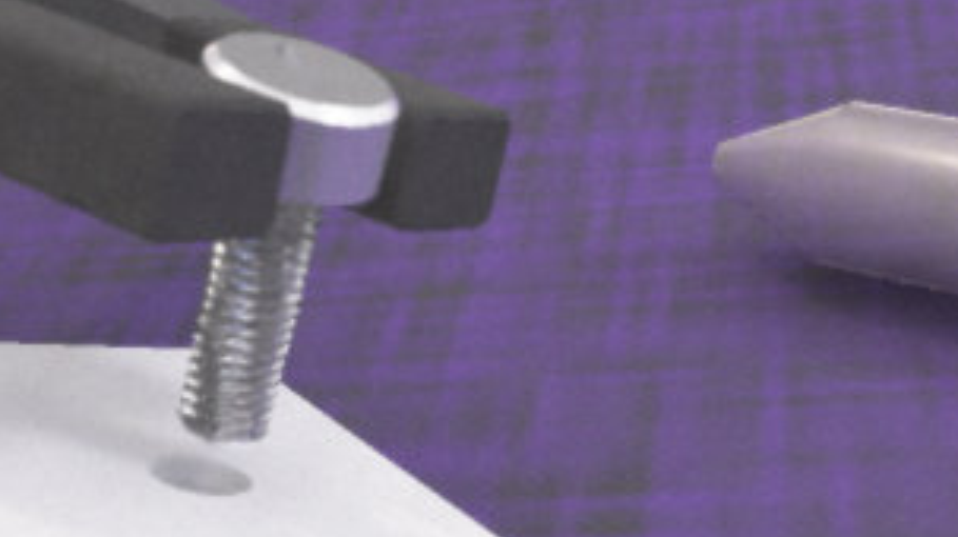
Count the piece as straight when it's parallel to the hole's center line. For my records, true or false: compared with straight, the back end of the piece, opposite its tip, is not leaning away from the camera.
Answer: True
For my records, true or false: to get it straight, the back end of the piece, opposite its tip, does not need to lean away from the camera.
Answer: False
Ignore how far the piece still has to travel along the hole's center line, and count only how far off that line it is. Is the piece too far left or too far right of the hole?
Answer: right
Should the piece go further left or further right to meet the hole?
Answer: left
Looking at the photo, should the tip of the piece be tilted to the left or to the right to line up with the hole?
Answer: To the right.
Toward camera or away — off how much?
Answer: 0.9 mm away from the camera.
